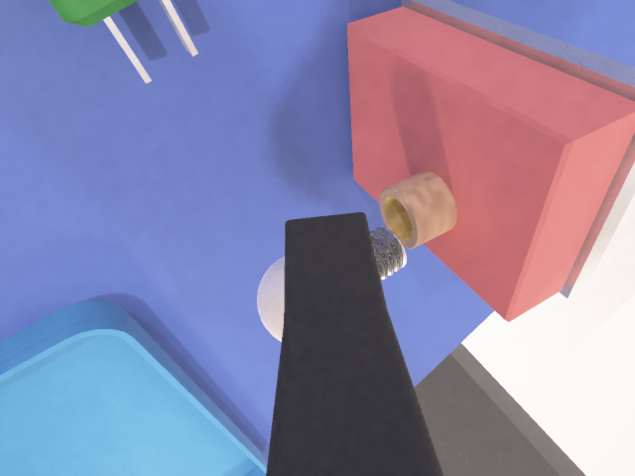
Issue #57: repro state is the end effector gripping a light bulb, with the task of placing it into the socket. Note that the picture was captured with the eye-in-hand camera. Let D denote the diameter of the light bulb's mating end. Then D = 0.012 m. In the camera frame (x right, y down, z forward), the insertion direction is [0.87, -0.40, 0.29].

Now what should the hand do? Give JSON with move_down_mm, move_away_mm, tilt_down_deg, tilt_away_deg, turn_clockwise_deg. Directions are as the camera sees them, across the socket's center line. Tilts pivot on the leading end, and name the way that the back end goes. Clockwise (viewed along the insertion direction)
{"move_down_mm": -5.8, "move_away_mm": 12.3, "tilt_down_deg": -5, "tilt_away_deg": 1, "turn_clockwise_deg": 0}
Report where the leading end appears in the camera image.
(391, 246)
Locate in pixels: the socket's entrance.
(397, 218)
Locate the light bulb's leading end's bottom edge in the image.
(403, 266)
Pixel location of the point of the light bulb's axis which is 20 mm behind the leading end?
(325, 286)
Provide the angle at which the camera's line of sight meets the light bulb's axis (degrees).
65
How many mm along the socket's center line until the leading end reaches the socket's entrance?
11.0 mm
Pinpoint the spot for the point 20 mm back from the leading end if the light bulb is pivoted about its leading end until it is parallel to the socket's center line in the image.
(321, 281)
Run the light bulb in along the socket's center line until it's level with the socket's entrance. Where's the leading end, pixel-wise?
(427, 228)
